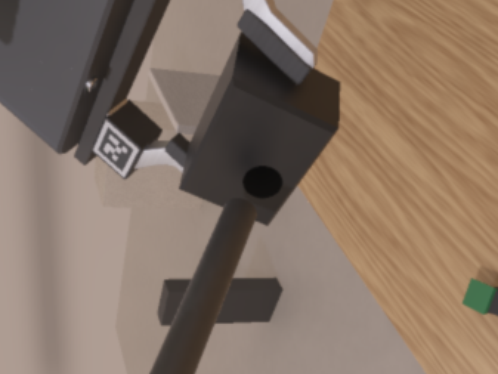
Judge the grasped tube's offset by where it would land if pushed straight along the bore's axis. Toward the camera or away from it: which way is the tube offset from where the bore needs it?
Away
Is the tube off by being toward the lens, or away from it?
Away from the lens, 2 mm.
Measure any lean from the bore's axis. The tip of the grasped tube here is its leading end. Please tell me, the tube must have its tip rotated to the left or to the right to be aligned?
To the left.
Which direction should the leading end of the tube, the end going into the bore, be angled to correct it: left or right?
left
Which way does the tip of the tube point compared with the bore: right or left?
Right
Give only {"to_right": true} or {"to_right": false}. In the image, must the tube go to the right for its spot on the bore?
{"to_right": true}
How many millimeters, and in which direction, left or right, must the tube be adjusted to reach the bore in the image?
6 mm, right
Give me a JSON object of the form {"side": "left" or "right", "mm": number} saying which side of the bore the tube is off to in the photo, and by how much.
{"side": "left", "mm": 6}
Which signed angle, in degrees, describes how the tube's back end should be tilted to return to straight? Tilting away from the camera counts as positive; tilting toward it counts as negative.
+3°
